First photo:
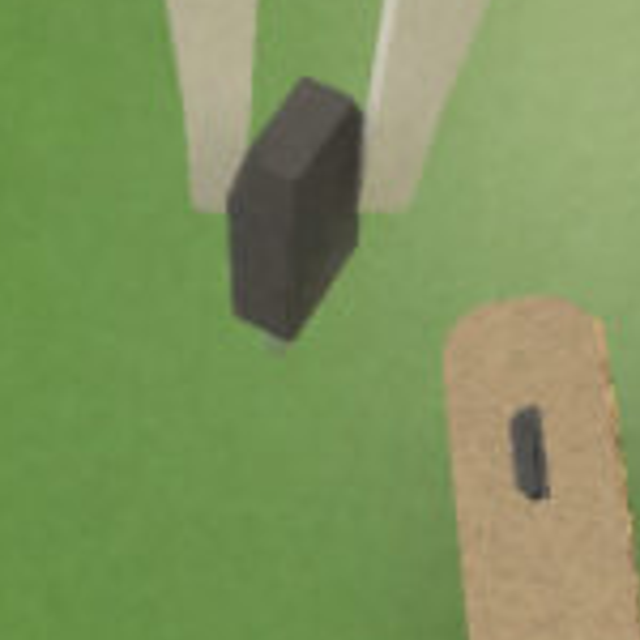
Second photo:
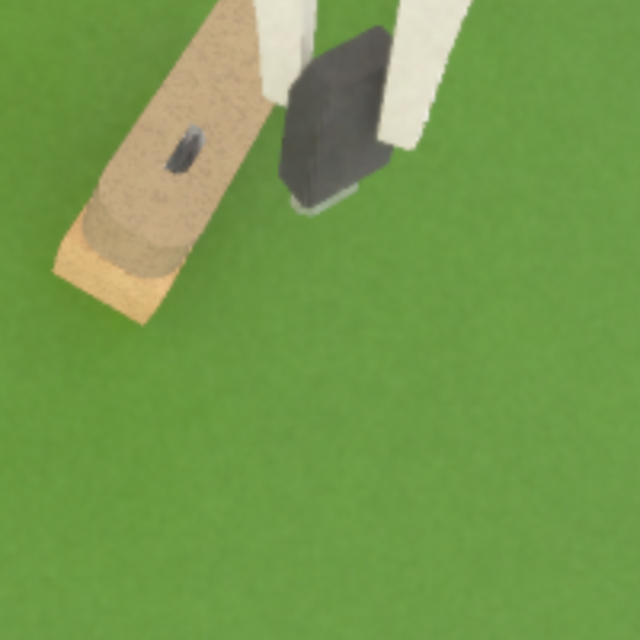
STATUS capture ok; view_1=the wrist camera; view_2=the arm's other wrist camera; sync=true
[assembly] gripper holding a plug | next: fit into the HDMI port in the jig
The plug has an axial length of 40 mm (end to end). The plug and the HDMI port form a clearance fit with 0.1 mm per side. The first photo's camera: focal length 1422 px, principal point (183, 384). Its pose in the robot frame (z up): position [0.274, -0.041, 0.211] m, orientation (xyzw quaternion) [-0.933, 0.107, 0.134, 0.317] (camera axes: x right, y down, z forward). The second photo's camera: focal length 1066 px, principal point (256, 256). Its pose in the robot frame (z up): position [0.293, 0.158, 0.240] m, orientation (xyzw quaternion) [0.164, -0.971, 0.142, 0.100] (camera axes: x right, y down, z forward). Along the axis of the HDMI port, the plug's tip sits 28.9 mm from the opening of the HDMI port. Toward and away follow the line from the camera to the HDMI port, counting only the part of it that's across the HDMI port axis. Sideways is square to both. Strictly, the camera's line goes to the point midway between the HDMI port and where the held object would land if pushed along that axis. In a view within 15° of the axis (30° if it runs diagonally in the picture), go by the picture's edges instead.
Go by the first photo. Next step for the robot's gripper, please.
Swing the plug's back end 18.1 degrees left and 2.5 degrees towards the camera, pivoting on its tip. Turn it 31.7 degrees counterclockwise, as seen from its back end. Move the plug 18.6 mm right and 24.1 mm towards the camera. Then slide it straight in.
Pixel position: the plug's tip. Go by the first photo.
(294, 314)
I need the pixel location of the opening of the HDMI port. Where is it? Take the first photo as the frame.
(528, 453)
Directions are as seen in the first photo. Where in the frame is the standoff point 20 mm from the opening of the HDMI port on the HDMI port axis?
(512, 413)
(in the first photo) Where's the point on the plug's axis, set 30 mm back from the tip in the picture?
(298, 180)
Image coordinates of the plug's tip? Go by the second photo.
(328, 194)
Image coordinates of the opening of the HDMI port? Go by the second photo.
(187, 150)
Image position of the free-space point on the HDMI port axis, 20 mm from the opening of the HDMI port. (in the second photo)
(218, 94)
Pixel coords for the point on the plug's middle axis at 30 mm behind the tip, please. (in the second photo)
(349, 96)
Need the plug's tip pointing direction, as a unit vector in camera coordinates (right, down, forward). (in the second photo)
[-0.05, 0.46, 0.89]
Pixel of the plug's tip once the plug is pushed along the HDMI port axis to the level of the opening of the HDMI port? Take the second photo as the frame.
(269, 267)
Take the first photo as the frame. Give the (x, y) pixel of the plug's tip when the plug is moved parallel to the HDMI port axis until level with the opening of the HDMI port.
(342, 381)
